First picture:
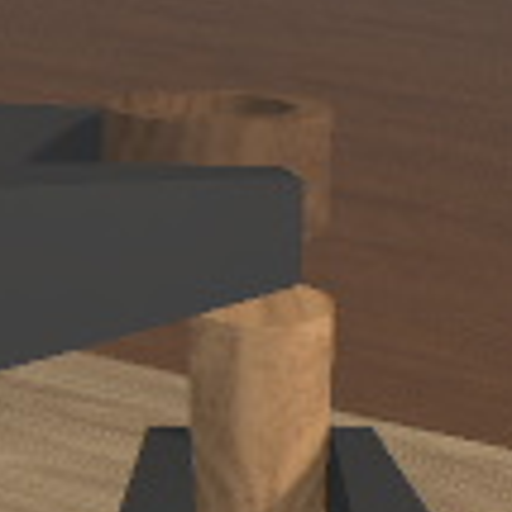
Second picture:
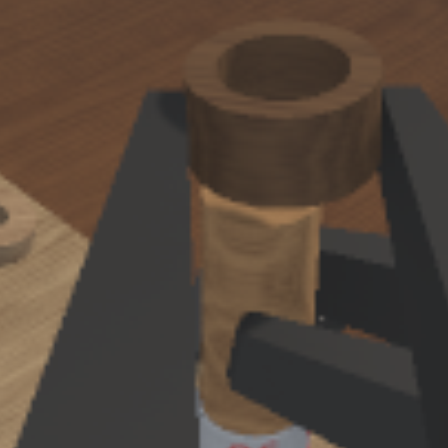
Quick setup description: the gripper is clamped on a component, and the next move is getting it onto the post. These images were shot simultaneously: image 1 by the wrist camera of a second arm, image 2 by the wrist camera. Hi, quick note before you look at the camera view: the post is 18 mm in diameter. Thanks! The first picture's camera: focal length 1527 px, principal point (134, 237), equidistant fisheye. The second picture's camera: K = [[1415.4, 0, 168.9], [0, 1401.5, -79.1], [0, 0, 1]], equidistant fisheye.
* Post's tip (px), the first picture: (262, 302)
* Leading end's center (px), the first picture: (214, 225)
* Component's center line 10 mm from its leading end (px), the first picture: (216, 143)
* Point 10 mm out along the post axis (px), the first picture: (264, 226)
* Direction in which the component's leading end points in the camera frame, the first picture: [-0.01, 0.97, 0.23]
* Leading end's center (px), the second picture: (284, 155)
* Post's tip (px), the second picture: (261, 190)
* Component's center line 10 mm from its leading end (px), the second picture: (283, 95)
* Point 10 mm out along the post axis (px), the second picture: (263, 135)
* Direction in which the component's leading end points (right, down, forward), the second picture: [0.05, 0.92, 0.40]
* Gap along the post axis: 12 mm
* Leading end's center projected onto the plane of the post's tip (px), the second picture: (281, 220)
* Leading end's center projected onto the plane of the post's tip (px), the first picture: (213, 315)
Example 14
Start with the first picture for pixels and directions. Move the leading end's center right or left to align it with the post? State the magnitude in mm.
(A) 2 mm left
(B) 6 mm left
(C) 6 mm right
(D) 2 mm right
C
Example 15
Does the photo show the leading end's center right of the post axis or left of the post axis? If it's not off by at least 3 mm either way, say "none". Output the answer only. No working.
Left
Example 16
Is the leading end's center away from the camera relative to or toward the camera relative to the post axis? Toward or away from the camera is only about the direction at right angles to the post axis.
Toward
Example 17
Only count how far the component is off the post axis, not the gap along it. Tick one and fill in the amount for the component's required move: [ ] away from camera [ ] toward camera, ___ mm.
Away from camera, 5 mm
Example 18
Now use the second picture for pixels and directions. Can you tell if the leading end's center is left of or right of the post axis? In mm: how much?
Right, 3 mm
